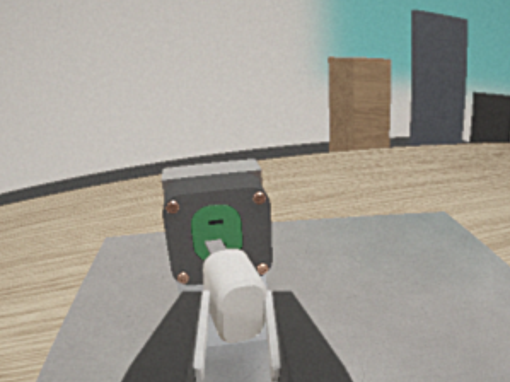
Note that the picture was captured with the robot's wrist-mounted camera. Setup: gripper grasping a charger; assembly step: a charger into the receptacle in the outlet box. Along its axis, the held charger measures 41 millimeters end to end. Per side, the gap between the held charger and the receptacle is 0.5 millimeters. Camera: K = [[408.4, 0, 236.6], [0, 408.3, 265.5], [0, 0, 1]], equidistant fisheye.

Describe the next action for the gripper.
Swing the charger's back end 10.0 degrees left and 4.5 degrees closer to the camera, pivoting on its tip. Twist it 3.8 degrees counterclockwise, as seen from its back end. Move the charger 3 mm right and 4 mm farther from the camera. Then guide it straight in.

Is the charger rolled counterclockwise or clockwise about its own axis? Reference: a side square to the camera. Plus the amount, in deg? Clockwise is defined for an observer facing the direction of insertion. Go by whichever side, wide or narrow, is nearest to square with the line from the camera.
Clockwise, 21.8 degrees

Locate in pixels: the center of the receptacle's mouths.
(217, 234)

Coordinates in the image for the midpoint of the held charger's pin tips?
(213, 255)

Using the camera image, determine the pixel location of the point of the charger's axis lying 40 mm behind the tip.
(242, 314)

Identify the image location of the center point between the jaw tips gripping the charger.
(237, 297)

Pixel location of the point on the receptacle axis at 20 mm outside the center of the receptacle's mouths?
(220, 253)

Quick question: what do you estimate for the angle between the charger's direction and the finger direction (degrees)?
17.3 degrees

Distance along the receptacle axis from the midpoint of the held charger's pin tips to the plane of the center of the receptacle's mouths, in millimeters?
28 mm

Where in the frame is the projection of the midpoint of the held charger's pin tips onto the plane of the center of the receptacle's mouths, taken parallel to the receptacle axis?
(209, 228)
